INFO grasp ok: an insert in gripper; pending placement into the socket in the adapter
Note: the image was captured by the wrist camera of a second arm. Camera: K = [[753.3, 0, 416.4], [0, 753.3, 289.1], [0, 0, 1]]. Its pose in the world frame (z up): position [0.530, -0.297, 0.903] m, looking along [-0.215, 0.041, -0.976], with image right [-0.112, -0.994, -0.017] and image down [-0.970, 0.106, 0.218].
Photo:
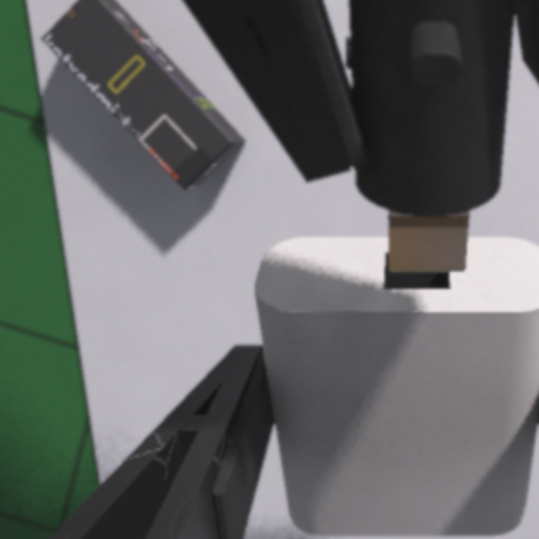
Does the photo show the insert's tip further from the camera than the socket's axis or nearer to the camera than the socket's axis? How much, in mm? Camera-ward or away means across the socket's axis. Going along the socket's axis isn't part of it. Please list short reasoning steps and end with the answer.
Tip at (426, 249), socket at (416, 269)
Gap along the axis ≈ 16.4 mm
Pushed straight in, it lands at (425, 354)
Its miss has a component of 84.5 px nearer to the camera
Scale that way ≈ 4.38 px/mm
Offset = 84.5 / 4.38 = 19.3 mm
Final answer: 19.3 mm nearer
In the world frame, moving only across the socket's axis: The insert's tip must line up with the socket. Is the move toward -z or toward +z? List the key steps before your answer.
Move to the right ≈ -1.3 mm, along [-0.12, -0.99, -0.01]
Move further from the camera ≈ 19.3 mm, along [0.40, -0.04, -0.91]
z: -1.3 × -0.01 + 19.3 × -0.91 = -17.6 mm
Final answer: -z
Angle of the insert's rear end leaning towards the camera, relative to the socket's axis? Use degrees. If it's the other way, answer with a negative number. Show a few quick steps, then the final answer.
If it were straight, the insert would be seen about 57° from end-on
It's seen about 53° from end-on
Its rear end leans 57 - 53 = 4° nearer to the camera, so its tip points further from the camera
Final answer: +4
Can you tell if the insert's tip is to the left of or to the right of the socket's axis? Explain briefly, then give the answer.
Tip at (426, 249), socket at (416, 269)
Gap along the axis ≈ 16.4 mm
Pushed straight in, it lands at (425, 354)
Its miss has a component of 9.0 px to the right
Scale that way ≈ 7.1 px/mm
Offset = 9.0 / 7.1 = 1.3 mm
Final answer: Right
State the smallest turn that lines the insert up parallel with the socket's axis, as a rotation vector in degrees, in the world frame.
[0, 3, 0]
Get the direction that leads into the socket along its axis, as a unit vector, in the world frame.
[-0.91, 0.11, -0.41]
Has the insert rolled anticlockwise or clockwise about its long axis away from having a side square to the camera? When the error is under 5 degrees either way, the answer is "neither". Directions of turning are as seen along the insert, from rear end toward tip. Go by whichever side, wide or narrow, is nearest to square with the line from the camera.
neither
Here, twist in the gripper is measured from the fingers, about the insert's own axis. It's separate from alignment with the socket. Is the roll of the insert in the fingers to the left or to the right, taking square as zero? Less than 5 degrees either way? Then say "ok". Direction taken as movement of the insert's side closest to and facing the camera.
Left
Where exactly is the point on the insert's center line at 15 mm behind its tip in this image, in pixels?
(429, 135)
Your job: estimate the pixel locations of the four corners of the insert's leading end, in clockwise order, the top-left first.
(391, 229), (459, 229), (463, 271), (390, 271)
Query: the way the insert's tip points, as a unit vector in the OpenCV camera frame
[-0.01, 0.77, 0.64]
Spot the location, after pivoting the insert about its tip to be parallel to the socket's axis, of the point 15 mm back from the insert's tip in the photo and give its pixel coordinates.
(428, 131)
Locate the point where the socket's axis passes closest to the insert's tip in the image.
(417, 172)
